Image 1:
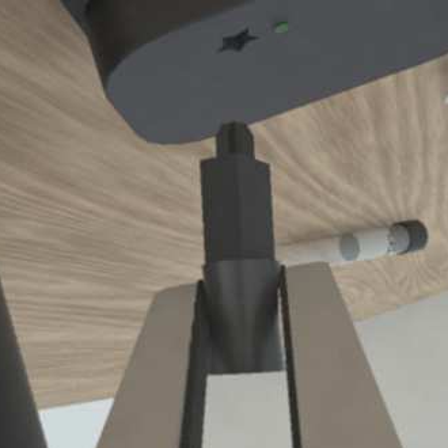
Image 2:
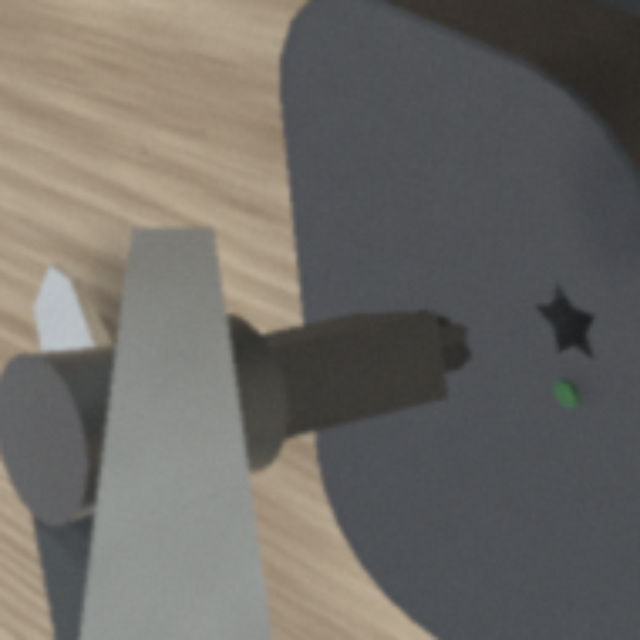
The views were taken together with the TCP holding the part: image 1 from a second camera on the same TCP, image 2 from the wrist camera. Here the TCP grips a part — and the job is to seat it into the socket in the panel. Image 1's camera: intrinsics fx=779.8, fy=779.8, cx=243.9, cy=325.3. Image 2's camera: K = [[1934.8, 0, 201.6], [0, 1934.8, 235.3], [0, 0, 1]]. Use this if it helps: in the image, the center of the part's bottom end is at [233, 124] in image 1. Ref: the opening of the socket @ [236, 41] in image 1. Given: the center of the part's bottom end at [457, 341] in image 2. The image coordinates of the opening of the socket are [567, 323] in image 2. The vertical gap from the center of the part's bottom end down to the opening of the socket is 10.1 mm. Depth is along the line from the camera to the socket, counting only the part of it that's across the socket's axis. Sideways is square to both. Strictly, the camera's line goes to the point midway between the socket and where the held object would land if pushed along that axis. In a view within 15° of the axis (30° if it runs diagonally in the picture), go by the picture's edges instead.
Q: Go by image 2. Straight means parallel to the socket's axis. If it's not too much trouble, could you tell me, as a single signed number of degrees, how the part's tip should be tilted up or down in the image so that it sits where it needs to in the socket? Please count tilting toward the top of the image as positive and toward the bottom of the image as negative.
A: +12°
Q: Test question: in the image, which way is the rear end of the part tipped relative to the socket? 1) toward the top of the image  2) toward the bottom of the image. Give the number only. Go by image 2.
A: 1
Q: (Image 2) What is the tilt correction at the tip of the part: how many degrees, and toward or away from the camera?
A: 9° toward the camera
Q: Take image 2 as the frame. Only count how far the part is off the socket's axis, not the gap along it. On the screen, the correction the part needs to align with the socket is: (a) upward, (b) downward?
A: (b) downward
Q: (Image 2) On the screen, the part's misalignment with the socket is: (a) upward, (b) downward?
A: (a) upward
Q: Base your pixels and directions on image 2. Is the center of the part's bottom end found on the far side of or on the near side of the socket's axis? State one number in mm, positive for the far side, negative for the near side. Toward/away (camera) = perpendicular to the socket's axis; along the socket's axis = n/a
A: -2.5
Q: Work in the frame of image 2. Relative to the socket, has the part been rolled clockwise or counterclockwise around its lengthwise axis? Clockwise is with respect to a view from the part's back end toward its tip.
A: Counterclockwise
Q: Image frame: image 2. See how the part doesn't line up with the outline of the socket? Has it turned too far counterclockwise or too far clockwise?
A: counterclockwise
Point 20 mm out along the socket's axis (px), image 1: [285, 189]
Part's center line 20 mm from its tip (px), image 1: [241, 283]
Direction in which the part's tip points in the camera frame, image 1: [-0.05, -1.00, 0.04]
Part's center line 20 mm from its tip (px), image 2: [202, 401]
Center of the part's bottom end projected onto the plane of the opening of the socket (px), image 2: [567, 279]
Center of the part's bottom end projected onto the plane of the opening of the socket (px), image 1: [209, 51]
